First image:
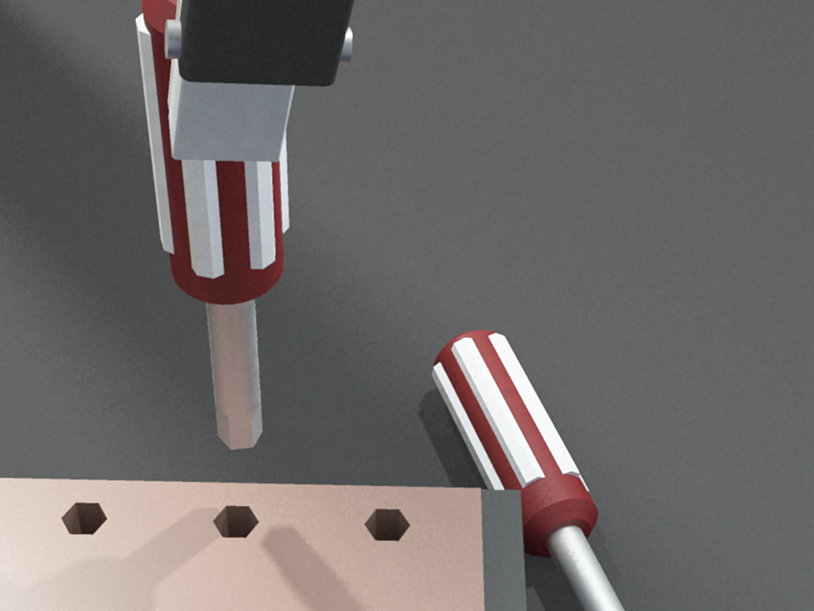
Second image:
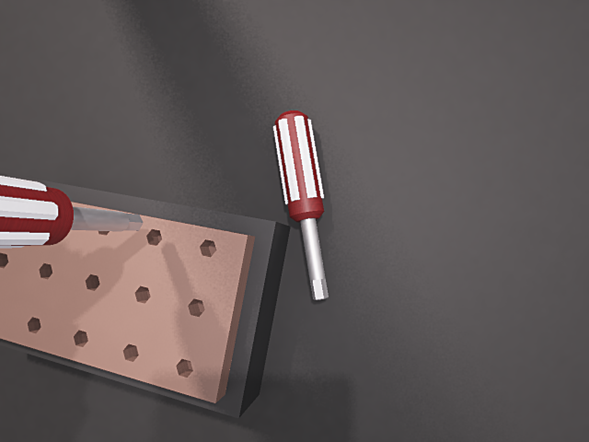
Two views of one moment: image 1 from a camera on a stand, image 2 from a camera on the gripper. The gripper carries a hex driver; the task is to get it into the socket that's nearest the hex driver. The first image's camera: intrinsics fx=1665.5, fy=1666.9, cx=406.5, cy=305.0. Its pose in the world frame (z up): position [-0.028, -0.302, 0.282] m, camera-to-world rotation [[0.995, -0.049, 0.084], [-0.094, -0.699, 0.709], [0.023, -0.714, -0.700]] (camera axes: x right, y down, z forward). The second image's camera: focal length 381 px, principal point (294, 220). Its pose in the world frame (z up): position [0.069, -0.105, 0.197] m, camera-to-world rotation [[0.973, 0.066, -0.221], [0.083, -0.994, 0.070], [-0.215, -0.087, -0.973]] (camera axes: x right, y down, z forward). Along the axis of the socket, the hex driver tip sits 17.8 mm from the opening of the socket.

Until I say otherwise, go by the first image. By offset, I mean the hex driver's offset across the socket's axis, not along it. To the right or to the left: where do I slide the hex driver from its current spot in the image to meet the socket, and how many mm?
To the left, 2.0 mm
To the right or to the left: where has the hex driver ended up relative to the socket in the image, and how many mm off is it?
To the right, 2.0 mm
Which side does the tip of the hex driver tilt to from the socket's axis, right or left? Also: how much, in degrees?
0°
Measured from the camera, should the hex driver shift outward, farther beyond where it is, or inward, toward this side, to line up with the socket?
Inward
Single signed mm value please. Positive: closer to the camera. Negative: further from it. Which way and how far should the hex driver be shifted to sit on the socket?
5.6
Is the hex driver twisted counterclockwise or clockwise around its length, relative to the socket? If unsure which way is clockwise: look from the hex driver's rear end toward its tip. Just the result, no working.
Counterclockwise
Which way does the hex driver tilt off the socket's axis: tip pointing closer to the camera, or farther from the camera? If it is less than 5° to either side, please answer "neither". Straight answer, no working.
neither
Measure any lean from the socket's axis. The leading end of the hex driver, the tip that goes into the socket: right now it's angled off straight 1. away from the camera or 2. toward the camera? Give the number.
1
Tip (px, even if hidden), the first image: (240, 435)
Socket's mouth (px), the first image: (235, 521)
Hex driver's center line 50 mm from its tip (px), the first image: (225, 238)
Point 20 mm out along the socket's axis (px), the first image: (230, 451)
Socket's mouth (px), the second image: (154, 237)
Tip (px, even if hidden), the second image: (135, 222)
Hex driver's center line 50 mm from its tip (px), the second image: (33, 215)
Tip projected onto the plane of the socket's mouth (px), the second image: (158, 225)
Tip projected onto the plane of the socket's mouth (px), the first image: (244, 497)
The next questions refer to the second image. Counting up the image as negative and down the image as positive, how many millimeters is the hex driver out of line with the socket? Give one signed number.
-5.7 mm
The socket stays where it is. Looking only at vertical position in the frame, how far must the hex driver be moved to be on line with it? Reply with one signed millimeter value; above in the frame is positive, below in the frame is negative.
-5.7 mm
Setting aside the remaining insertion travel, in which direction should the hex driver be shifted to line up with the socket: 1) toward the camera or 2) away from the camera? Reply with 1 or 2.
2
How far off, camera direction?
1.7 mm too close to the camera.
